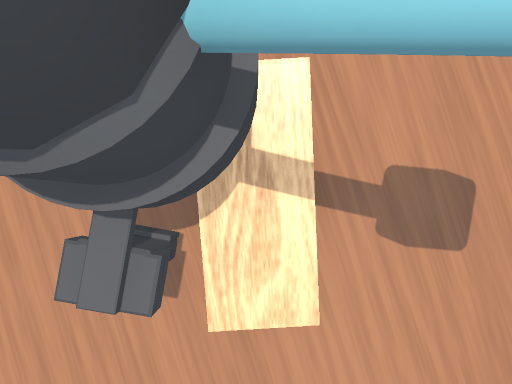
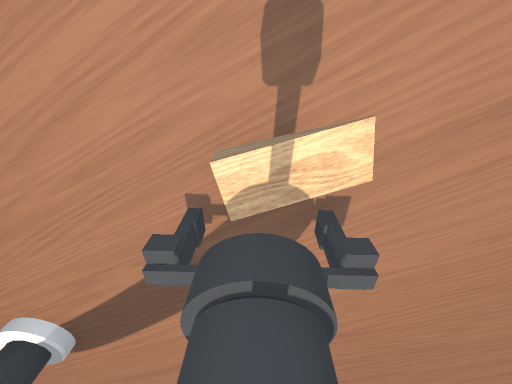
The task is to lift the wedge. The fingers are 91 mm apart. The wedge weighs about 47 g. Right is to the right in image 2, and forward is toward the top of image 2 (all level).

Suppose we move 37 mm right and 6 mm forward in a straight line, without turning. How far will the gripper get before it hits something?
About 22 mm
